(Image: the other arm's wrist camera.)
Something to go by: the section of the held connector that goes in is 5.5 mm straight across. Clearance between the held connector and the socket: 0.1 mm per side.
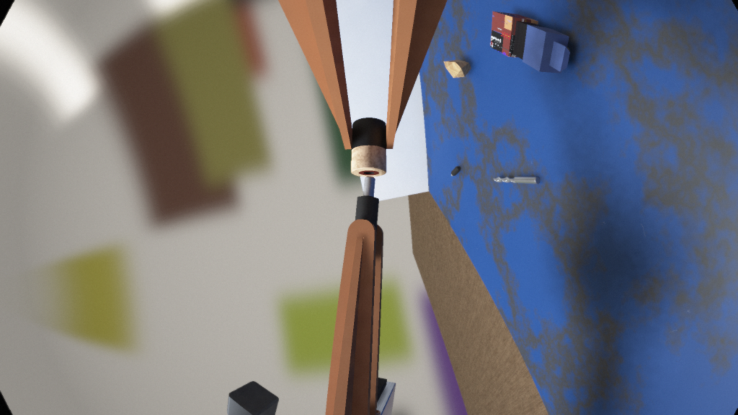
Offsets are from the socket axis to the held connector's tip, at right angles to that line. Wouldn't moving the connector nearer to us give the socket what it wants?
No

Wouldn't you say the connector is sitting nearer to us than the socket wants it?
Yes

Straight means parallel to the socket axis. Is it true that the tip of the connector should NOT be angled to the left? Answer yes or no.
no

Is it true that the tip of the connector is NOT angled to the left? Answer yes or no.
yes
